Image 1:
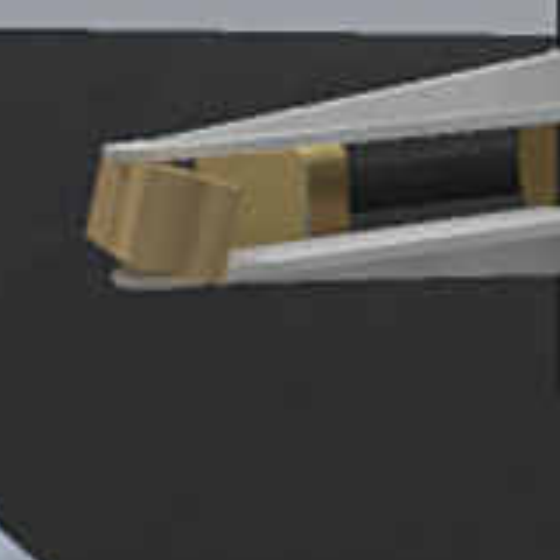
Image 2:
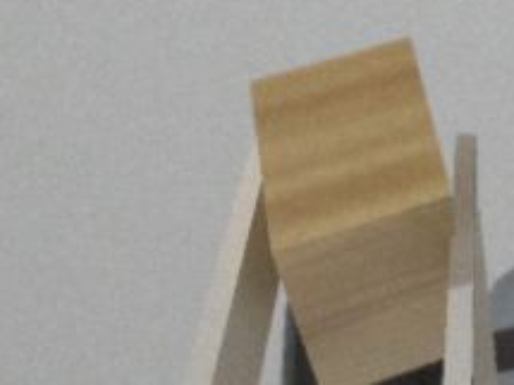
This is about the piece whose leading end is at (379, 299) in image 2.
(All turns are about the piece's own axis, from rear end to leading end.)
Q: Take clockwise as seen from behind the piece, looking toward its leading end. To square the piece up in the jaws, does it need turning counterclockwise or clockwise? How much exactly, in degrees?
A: clockwise, 17 degrees
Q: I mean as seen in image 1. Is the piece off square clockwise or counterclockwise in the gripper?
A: clockwise
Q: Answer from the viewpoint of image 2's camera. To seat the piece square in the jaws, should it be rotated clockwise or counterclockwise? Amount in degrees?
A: clockwise, 17 degrees
